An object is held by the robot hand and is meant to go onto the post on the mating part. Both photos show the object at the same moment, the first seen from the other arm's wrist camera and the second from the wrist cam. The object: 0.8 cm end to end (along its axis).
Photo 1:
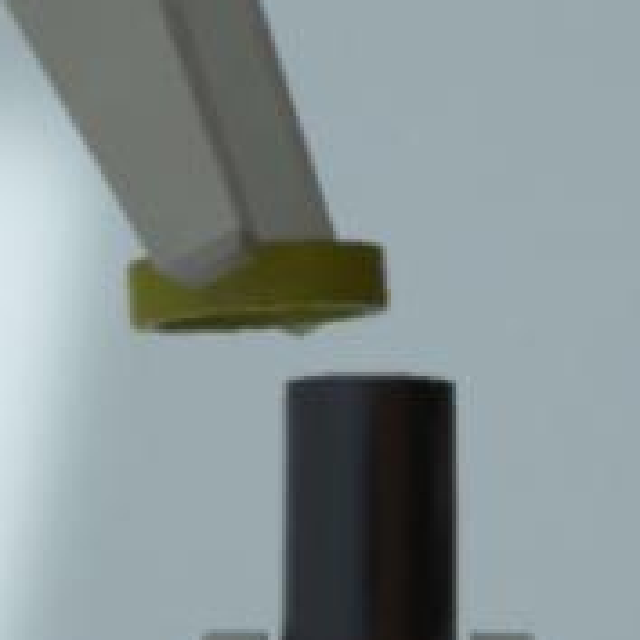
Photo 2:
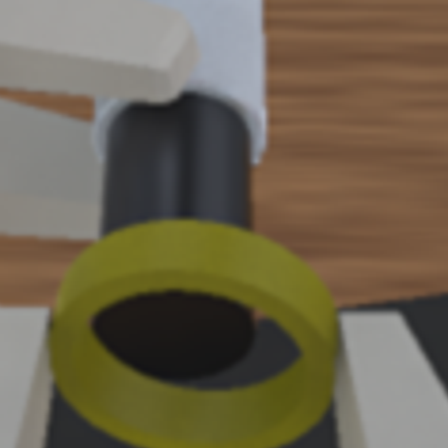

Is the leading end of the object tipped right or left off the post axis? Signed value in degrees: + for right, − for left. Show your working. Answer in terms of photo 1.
Leading end at (260, 319)
10 mm back along its center line: (254, 243)
If it were straight, that would be at (261, 244)
The difference has a component of 6.8 px left
At about 7.7 px/mm, that's 6.8 / 7.7 = 0.9 mm
Its back end leans asin(0.9 / 10) = 5° that way, so its leading end points right
=> +5
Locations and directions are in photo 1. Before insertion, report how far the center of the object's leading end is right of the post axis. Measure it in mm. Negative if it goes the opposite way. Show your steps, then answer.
Leading end at (260, 319), post at (369, 384)
Gap along the axis ≈ 9.3 mm
Pushed straight on, it lands at (259, 391)
Its miss has a component of 110.1 px left
Scale that way ≈ 7.94 px/mm
Offset = 110.1 / 7.94 = 13.9 mm
=> -13.9
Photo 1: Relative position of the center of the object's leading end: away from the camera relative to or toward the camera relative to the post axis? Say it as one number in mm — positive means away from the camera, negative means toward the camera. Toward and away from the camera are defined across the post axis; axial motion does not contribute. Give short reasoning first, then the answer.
Photo 1: leading end at (260, 319), post at (369, 384)
Photo 2: leading end at (197, 317), post at (173, 333)
Let g be the gap along the axis, d the offset away from photo 1's camera, and s the offset to the right in photo 1
s ≈ -13.9 mm
In photo 1 it looks 8.3 mm out along the axis: 0.99 g - 0.12 d = 8.3
In photo 2 it looks 2.9 mm across the axis (right is positive): 0.95 d + 0.32 s = 2.9
Solving: g = 9.3 mm, d = 7.7 mm
=> +7.7
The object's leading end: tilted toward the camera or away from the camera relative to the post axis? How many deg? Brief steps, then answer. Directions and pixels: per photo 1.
Leading end at (260, 319)
10 mm back along its center line: (254, 243)
If it were straight, that would be at (261, 244)
The difference has a component of 1.3 px toward the camera
At about 1.68 px/mm, that's 1.3 / 1.68 = 0.8 mm
Its back end leans asin(0.8 / 10) = 5° that way, so its leading end points away from the camera
=> away, 5°
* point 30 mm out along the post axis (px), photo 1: (370, 149)
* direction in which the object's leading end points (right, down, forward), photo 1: [0.08, 0.99, -0.06]
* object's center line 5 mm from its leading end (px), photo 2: (192, 350)
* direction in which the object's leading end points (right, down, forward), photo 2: [0.11, -0.64, 0.76]
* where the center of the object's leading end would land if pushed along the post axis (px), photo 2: (198, 257)
